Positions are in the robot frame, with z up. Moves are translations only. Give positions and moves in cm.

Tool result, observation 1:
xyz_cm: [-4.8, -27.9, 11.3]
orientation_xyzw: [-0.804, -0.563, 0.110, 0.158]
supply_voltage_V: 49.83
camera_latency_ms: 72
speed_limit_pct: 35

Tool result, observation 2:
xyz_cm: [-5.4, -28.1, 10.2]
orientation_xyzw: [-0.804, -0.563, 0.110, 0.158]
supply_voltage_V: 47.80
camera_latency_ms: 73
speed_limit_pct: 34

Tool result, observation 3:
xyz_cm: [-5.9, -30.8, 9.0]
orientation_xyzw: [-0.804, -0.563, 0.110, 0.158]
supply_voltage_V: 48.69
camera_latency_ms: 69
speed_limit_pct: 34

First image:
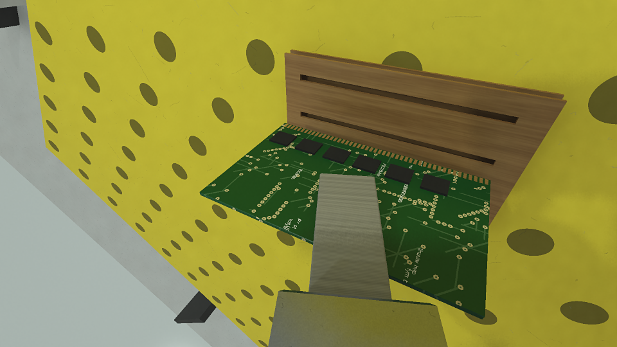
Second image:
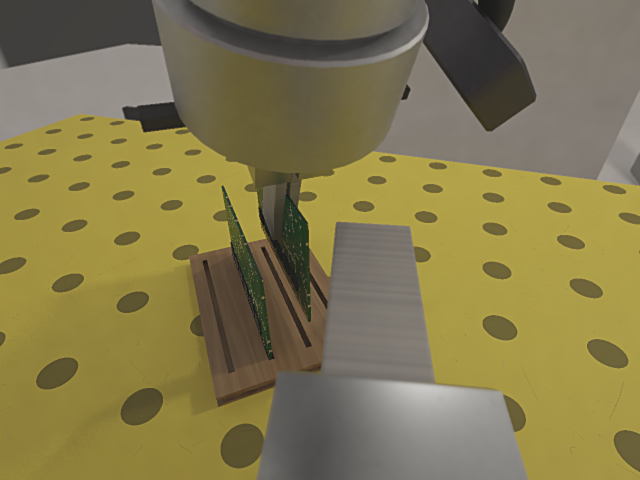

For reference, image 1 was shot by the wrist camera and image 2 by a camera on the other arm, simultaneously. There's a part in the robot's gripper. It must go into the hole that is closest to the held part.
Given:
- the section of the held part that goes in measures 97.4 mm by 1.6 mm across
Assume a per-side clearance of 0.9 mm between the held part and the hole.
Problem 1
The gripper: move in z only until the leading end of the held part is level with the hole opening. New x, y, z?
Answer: [-5.9, -30.8, 7.3]
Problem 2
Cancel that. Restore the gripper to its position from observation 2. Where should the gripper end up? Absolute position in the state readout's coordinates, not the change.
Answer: [-5.4, -28.1, 10.2]
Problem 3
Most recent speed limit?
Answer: 34%
